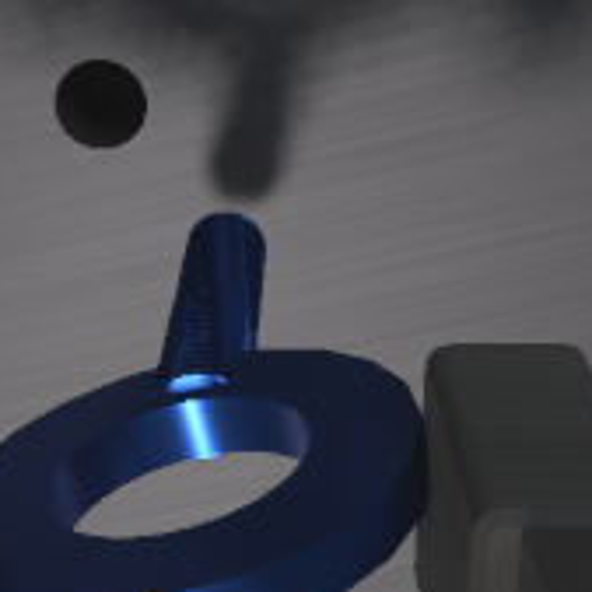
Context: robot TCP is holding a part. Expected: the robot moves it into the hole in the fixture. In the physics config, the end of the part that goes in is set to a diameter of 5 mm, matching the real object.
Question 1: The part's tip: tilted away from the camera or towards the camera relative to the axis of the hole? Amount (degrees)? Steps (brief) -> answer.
If it were straight, the part would be seen about 21° from end-on
It's seen about 22° from end-on
Its tail end leans 22 - 21 = 1° away from the camera, so its tip points towards the camera
So: 1° towards
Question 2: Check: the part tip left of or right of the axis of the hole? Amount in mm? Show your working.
Tip at [226, 247], hole at [100, 104]
Gap along the axis ≈ 6.3 mm
Pushed straight in, it lands at [233, 213]
Its miss has a component of 160.3 px right
Scale that way ≈ 15.73 px/mm
Offset = 160.3 / 15.73 = 10.2 mm
So: 10.2 mm right
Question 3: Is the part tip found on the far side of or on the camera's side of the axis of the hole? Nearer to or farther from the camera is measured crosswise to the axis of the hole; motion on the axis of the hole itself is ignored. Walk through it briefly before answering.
Tip at [226, 247], hole at [100, 104]
Gap along the axis ≈ 6.3 mm
Pushed straight in, it lands at [233, 213]
Its miss has a component of 61.1 px away from the camera
Scale that way ≈ 14.93 px/mm
Offset = 61.1 / 14.93 = 4.1 mm
So: Far side
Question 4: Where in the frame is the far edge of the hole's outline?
[87, 147]
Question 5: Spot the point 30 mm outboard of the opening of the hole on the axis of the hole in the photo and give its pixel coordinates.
[14, 276]
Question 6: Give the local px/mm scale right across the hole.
15.8
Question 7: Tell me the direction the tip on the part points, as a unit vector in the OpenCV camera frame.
[0.08, -0.35, 0.93]
